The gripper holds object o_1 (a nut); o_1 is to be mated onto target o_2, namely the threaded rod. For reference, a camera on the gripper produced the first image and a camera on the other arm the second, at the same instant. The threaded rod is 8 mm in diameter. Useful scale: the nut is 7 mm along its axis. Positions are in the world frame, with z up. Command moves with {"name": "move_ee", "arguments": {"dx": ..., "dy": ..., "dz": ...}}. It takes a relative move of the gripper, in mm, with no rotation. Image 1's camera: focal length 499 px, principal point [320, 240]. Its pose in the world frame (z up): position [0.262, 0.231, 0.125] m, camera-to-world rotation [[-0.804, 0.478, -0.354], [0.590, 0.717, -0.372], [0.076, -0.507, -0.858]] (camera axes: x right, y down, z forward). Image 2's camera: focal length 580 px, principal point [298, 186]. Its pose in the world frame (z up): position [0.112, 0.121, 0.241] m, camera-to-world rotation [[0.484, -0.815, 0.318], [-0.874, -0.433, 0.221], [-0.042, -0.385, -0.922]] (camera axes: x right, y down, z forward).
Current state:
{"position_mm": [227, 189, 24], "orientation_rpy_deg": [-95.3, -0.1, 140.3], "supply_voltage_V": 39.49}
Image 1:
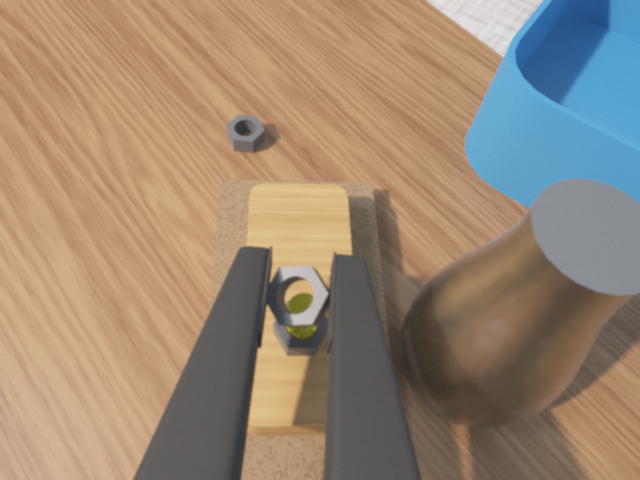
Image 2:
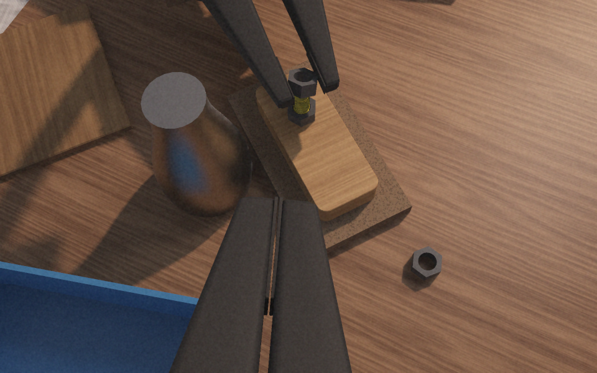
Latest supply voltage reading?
39.49 V
